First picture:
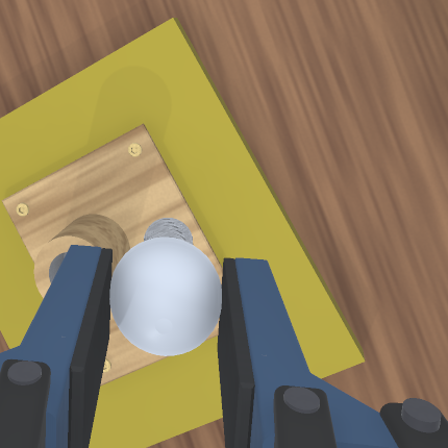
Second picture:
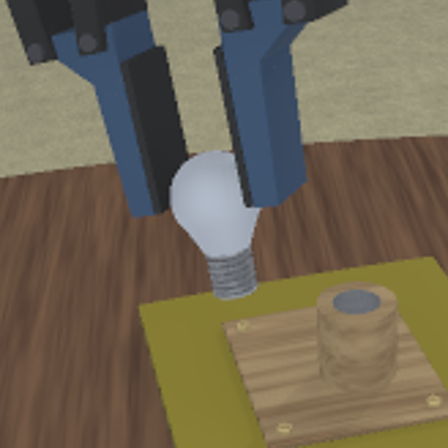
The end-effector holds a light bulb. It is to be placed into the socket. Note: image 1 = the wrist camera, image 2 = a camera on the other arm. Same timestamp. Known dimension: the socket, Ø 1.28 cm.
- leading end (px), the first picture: (168, 239)
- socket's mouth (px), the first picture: (71, 275)
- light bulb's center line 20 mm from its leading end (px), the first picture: (166, 280)
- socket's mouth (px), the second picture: (356, 301)
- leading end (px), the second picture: (236, 290)
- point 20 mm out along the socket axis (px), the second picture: (355, 235)
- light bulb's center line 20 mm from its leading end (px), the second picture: (221, 218)
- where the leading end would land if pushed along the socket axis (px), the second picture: (239, 320)
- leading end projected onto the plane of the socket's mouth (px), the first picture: (175, 228)
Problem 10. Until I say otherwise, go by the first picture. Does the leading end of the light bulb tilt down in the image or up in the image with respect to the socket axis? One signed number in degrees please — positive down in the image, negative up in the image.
-7.3
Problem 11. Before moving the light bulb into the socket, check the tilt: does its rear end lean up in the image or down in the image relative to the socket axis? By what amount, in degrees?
7.3° down
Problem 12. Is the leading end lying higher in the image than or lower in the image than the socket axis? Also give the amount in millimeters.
14.8 mm higher
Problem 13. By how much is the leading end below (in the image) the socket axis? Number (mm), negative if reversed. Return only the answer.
-14.8
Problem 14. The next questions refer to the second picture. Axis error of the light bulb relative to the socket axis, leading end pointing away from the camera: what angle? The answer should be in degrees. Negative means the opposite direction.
-9.8
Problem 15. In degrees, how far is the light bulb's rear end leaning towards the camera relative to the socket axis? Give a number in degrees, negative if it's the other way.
-9.8
